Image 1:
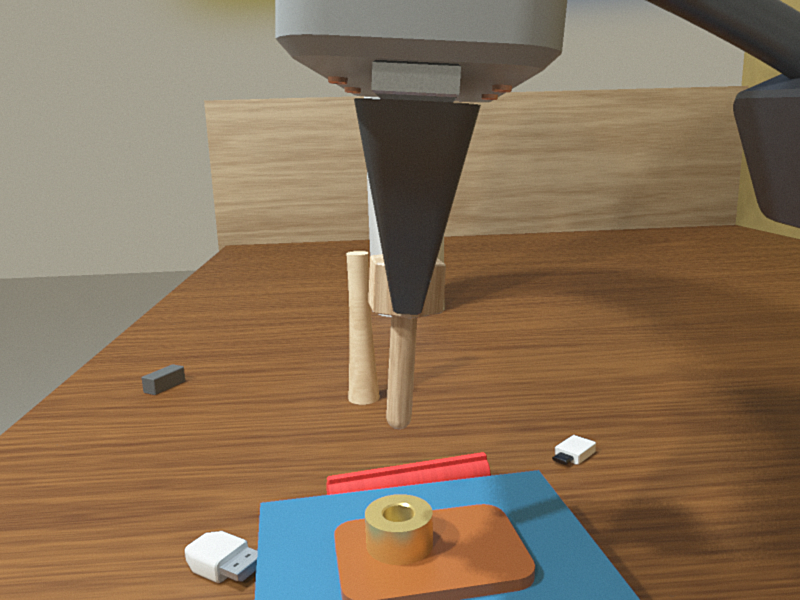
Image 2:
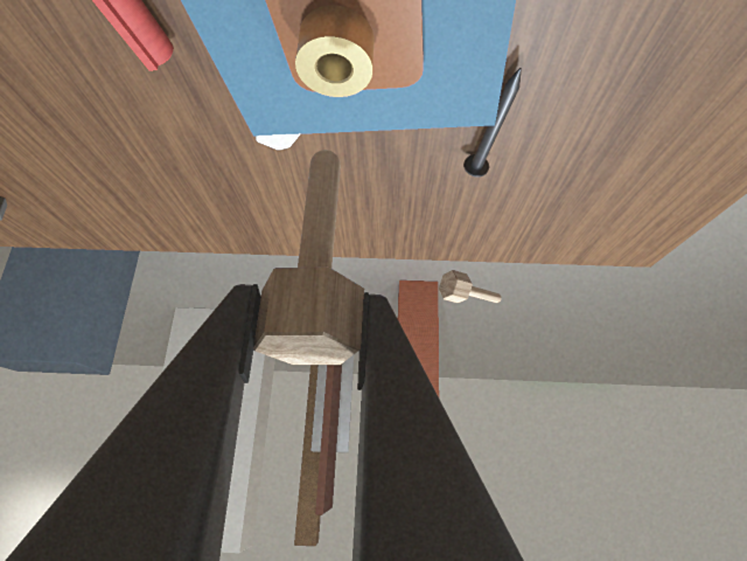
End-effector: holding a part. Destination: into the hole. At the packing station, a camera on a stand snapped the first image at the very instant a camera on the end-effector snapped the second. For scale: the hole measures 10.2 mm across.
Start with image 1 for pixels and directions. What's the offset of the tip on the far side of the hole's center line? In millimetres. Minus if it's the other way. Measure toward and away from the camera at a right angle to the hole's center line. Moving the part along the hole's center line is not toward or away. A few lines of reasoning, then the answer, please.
Image 1: tip at (398, 427), hole at (398, 512)
Image 2: tip at (326, 153), hole at (334, 69)
Let g be the gap along the axis, d the offset away from image 1's camera, and s the offset to the right in image 1
s ≈ 0.8 mm
In image 1 it looks 25.2 mm out along the axis: 0.85 g + 0.53 d = 25.2
In image 2 it looks 0.1 mm across the axis (right is positive): -0.99 d - 0.11 s = 0.1
Solving: g = 29.8 mm, d = -0.2 mm
=> -0.2
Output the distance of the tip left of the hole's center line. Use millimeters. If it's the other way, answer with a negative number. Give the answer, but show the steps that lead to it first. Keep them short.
Tip at (398, 427), hole at (398, 512)
Gap along the axis ≈ 29.9 mm
Pushed straight in, it lands at (401, 512)
Its miss has a component of 2.6 px right
Scale that way ≈ 3.07 px/mm
Offset = 2.6 / 3.07 = 0.8 mm
=> -0.8
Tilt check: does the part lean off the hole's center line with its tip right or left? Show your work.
Tip at (398, 427)
30 mm back along its center line: (403, 336)
If it were straight, that would be at (395, 336)
The difference has a component of 7.9 px right
At about 3.29 px/mm, that's 7.9 / 3.29 = 2.4 mm
Its tail end leans asin(2.4 / 30) = 5° that way, so its tip points left
=> Left
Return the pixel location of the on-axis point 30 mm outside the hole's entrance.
(395, 427)
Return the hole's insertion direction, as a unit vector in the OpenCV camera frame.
[0.03, 0.97, 0.24]
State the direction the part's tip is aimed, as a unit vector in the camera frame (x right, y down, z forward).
[-0.05, 0.97, 0.24]
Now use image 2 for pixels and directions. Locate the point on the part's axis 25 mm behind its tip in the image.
(318, 235)
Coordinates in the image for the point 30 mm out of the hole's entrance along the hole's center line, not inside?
(325, 156)
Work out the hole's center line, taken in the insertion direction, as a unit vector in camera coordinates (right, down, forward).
[0.04, -0.93, 0.37]
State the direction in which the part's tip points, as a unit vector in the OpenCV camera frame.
[0.04, -0.90, 0.44]
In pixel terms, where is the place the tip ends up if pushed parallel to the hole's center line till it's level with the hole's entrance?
(334, 66)
